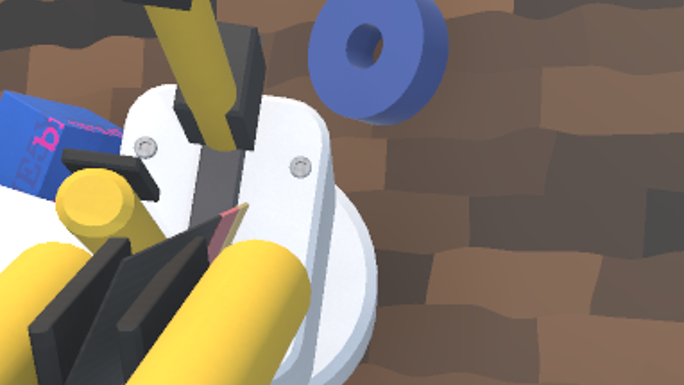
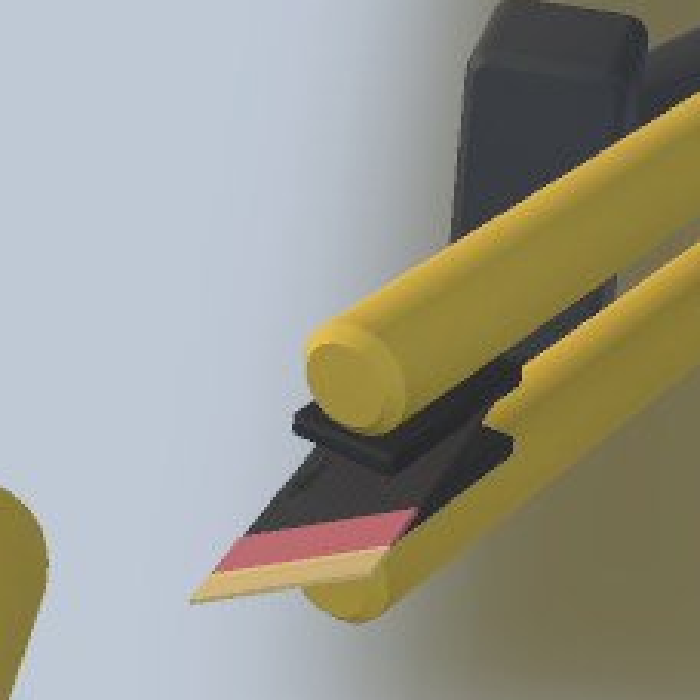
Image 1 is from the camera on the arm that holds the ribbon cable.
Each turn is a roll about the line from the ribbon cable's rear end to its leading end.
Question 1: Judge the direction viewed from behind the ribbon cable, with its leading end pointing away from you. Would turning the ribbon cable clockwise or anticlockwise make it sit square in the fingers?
anticlockwise

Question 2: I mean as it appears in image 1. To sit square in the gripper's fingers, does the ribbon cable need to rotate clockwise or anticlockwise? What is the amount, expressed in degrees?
anticlockwise, 27°

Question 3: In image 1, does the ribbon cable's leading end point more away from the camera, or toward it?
away

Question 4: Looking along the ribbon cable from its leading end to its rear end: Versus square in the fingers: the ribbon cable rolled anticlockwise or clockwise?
anticlockwise
